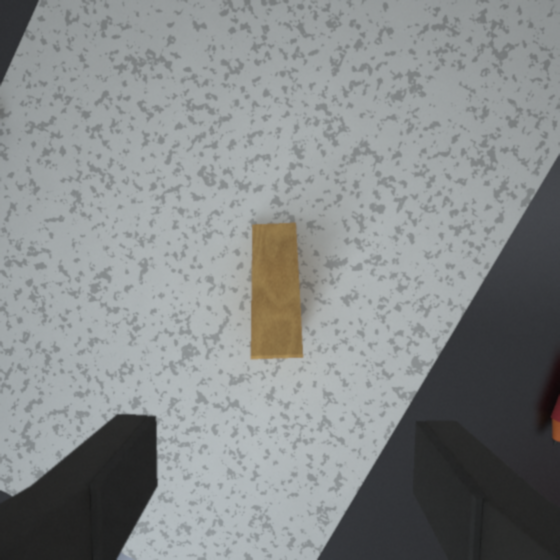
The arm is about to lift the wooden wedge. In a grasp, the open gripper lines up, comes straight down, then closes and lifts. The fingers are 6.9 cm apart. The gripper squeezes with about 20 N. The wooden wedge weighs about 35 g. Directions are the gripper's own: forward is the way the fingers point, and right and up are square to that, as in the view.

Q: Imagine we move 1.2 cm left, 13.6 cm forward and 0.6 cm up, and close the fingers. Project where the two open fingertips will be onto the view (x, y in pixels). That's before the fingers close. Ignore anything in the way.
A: [217, 323] and [320, 325]

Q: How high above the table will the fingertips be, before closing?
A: 0.7 cm

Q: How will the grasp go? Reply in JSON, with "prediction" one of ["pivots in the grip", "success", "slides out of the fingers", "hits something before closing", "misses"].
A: {"prediction": "success"}
